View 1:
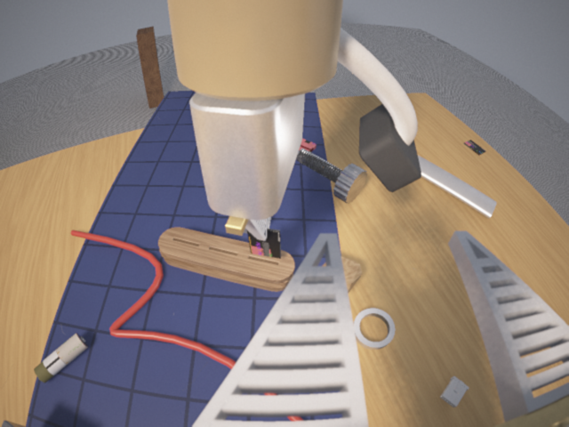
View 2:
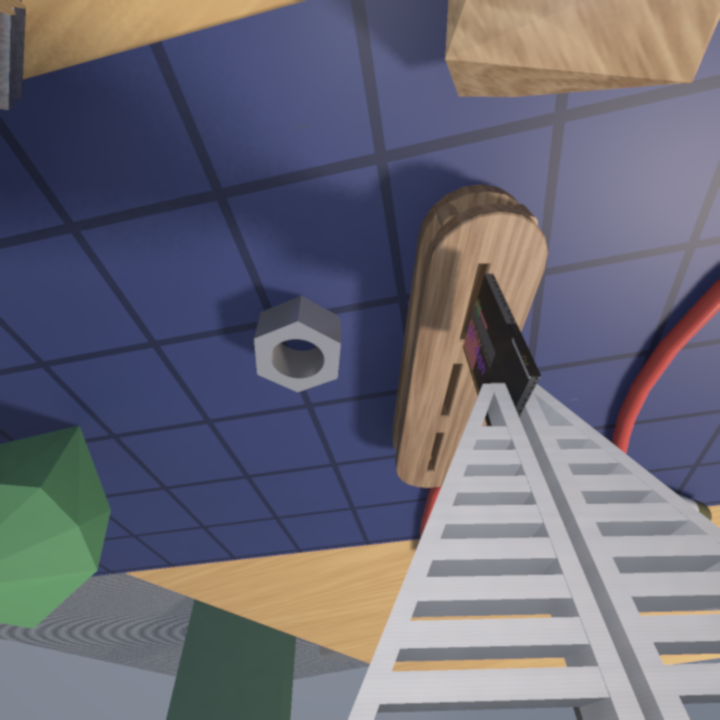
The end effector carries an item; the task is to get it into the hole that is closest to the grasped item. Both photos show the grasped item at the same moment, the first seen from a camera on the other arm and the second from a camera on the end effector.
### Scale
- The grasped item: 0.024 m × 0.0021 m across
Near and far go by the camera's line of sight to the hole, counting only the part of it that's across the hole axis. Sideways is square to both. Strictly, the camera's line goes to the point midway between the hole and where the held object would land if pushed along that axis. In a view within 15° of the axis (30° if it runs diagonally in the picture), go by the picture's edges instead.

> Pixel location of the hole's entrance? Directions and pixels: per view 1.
[263, 260]
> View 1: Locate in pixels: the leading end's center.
[265, 255]
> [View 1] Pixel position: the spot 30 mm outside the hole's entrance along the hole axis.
[263, 236]
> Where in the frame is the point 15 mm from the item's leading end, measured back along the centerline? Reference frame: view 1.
[264, 243]
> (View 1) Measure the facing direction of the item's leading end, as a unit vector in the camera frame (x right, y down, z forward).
[0.02, 0.68, 0.73]
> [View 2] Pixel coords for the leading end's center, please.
[476, 313]
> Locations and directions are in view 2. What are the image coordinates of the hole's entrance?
[473, 305]
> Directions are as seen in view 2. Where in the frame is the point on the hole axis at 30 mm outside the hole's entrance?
[506, 386]
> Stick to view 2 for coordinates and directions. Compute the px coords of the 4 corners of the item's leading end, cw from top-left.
[484, 273], [493, 273], [470, 346], [462, 346]
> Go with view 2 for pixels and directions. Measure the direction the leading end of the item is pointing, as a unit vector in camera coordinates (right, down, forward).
[-0.03, -0.72, 0.69]
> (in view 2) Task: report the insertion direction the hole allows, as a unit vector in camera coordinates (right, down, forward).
[-0.02, -0.67, 0.74]
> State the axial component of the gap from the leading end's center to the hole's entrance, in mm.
5.9 mm
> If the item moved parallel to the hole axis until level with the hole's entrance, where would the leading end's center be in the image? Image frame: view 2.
[471, 299]
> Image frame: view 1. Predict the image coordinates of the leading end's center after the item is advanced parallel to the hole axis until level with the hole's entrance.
[265, 259]
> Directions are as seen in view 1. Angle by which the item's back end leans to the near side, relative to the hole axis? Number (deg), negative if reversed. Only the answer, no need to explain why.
0
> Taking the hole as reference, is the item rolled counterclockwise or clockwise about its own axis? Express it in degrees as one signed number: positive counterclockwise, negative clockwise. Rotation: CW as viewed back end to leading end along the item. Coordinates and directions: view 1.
0
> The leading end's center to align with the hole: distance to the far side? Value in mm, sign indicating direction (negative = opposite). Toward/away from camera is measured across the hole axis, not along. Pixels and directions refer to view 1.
-0.4
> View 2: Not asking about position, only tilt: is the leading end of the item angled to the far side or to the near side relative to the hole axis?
Near side
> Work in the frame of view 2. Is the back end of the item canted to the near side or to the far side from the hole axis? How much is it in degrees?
Far side, 4°
